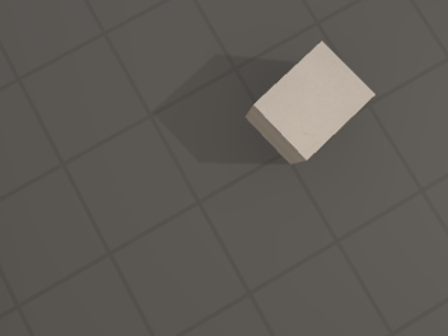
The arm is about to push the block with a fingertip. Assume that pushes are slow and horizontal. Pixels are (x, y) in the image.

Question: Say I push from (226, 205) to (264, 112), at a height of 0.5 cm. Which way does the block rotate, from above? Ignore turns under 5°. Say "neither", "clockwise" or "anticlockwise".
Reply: clockwise
